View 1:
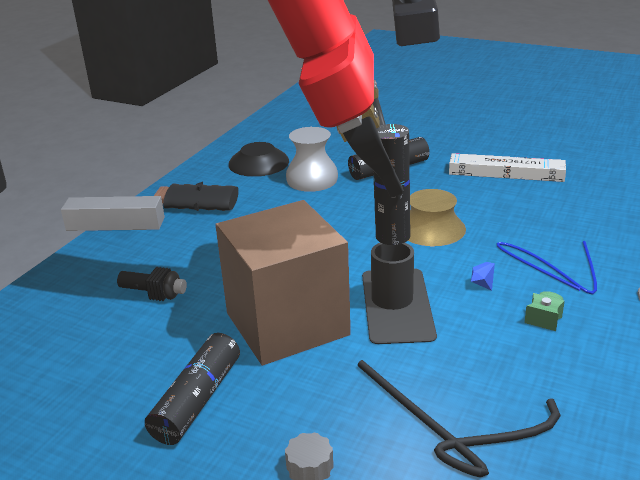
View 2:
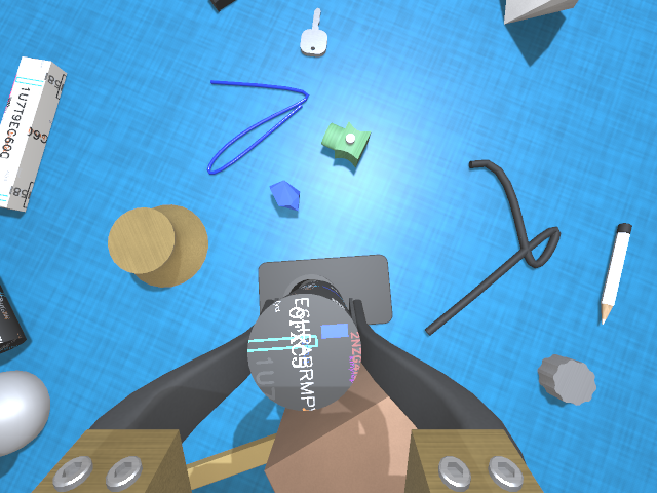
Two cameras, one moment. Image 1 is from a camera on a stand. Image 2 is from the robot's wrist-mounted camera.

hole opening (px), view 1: (392, 251)
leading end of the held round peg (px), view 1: (393, 236)
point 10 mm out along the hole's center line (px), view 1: (392, 241)
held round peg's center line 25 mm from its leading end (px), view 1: (392, 210)
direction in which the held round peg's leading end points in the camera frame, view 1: [0.07, 0.85, 0.52]
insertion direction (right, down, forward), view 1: [0.04, 0.85, 0.52]
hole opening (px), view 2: (311, 303)
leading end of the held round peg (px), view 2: (318, 305)
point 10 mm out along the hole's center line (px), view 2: (310, 304)
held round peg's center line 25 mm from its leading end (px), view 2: (316, 311)
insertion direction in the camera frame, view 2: [0.00, 0.11, 0.99]
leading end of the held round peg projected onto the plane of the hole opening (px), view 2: (319, 302)
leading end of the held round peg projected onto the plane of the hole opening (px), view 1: (392, 255)

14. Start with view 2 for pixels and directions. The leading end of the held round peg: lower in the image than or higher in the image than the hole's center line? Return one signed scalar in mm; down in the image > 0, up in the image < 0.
-0.1

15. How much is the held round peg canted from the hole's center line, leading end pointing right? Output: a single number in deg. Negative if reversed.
0

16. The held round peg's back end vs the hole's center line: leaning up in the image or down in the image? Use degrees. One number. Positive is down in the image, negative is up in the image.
+2

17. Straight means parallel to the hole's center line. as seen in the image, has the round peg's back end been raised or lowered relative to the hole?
it's been lowered.

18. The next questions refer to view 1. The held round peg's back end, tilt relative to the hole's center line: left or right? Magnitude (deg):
2° left
